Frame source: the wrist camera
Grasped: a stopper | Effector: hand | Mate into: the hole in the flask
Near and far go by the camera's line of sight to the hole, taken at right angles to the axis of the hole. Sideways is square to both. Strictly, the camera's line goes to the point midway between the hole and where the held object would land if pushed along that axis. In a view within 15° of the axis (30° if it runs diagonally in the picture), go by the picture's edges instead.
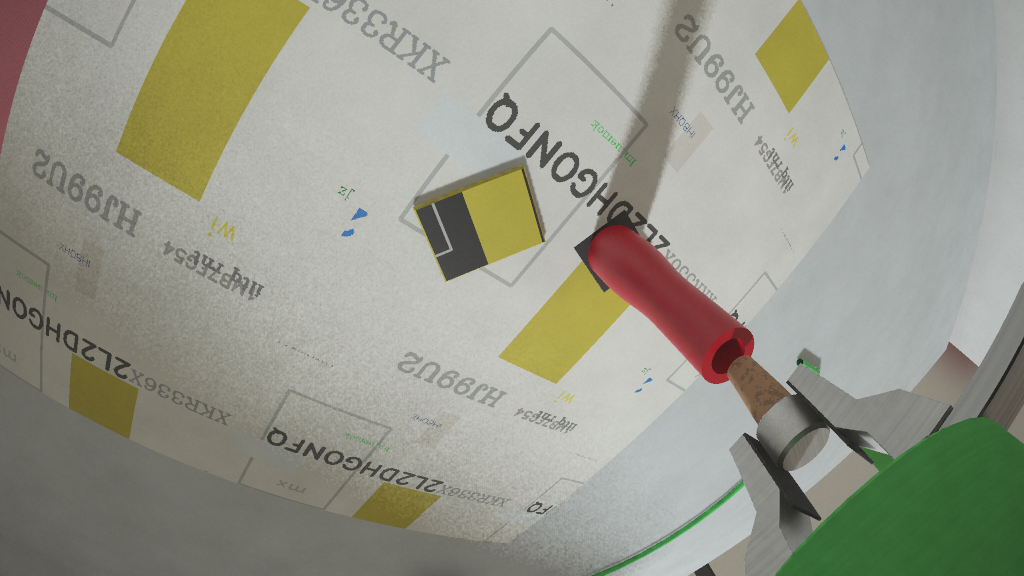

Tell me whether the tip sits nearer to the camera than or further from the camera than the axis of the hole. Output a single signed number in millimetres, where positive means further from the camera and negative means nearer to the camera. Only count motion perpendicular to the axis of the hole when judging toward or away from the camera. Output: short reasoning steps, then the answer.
Tip at (740, 368), hole at (728, 356)
Gap along the axis ≈ 4.1 mm
Pushed straight in, it lands at (732, 360)
Its miss has a component of 4.9 px further from the camera
Scale that way ≈ 2.13 px/mm
Offset = 4.9 / 2.13 = 2.3 mm
So: 2.3
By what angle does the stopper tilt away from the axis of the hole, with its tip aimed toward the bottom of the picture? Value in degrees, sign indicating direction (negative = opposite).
-4
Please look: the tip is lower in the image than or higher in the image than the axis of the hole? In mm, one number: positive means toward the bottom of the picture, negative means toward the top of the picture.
0.1
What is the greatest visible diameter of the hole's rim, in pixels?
42
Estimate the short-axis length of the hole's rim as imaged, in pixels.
25
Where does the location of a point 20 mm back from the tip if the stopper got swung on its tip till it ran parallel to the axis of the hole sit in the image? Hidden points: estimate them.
(783, 411)
